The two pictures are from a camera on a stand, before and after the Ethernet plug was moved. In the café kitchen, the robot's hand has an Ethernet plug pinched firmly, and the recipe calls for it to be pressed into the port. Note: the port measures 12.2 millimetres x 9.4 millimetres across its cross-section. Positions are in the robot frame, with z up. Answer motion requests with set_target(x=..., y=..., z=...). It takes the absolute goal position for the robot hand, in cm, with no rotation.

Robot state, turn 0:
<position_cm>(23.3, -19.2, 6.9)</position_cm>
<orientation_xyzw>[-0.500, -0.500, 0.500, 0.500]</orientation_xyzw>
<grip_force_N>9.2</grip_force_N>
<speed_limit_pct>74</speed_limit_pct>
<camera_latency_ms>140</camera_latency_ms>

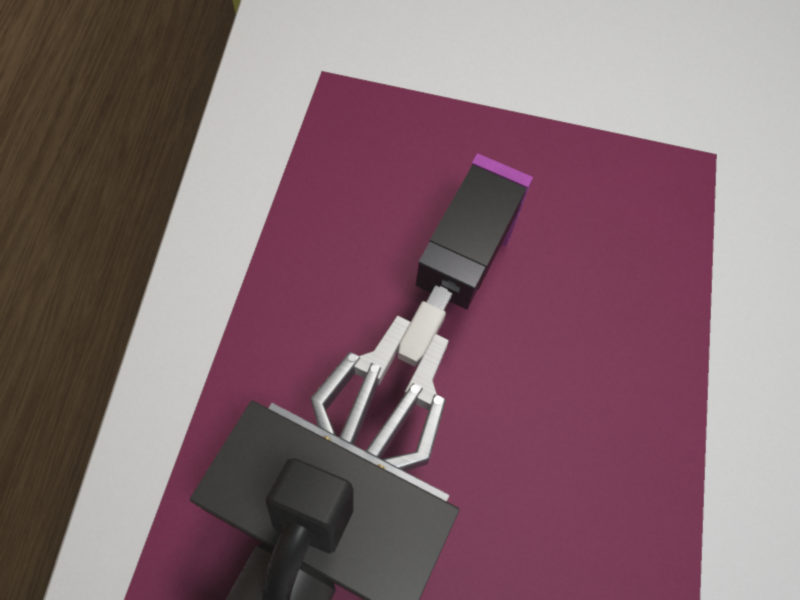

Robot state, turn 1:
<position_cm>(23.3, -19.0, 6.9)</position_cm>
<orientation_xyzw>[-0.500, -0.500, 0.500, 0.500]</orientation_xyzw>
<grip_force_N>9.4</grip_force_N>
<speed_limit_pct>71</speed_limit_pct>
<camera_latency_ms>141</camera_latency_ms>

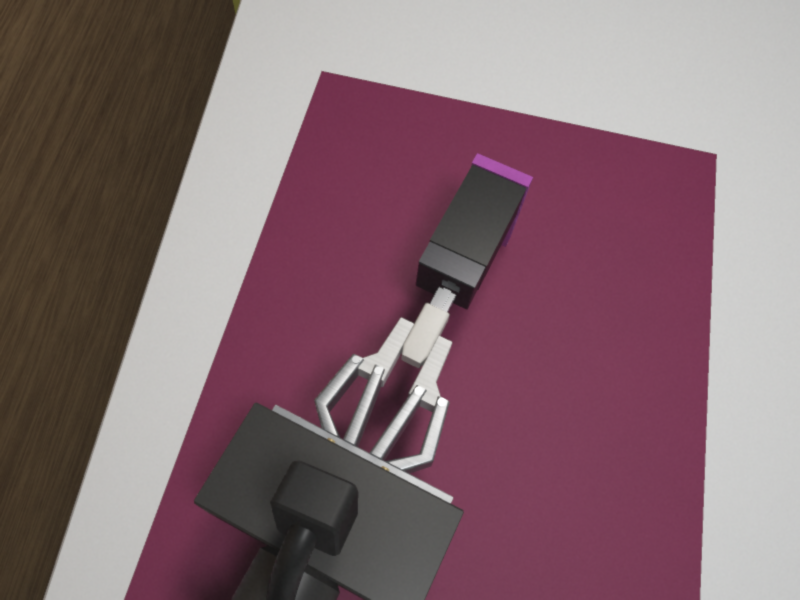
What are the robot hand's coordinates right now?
(23.3, -19.0, 6.9)
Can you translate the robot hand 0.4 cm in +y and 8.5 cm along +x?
set_target(x=31.8, y=-18.6, z=6.9)
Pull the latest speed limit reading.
71%
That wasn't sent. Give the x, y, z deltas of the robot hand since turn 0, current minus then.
(0.0, 0.2, 0.0)
